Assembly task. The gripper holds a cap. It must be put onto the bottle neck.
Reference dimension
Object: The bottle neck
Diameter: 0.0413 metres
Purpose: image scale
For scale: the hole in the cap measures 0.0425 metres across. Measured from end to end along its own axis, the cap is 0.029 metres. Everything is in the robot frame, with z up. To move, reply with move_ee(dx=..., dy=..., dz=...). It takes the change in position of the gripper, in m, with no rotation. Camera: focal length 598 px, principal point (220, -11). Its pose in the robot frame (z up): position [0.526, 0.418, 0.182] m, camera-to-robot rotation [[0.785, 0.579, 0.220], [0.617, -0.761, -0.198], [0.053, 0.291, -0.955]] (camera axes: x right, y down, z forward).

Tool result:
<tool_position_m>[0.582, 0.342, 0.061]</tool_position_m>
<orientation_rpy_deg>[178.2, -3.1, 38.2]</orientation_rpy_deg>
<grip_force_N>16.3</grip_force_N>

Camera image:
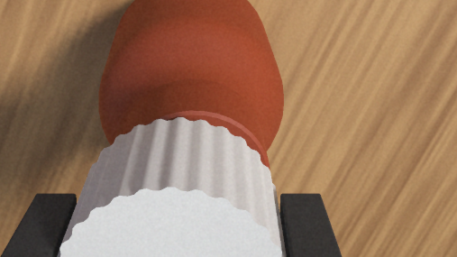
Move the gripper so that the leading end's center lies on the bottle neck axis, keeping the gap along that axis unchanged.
move_ee(dx=0.003, dy=0.002, dz=0.000)
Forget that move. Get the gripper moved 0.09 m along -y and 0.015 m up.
move_ee(dx=0.000, dy=-0.090, dz=0.015)
